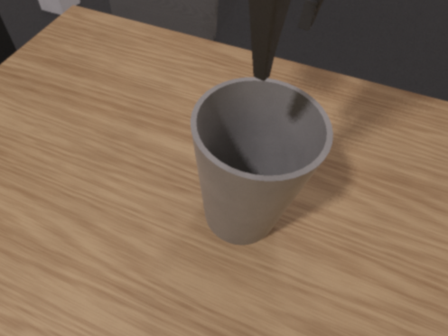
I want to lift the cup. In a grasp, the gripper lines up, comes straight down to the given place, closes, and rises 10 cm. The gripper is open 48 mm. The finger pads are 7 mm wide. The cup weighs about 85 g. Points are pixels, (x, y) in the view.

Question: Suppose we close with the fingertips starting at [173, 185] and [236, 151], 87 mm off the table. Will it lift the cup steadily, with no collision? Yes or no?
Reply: Yes
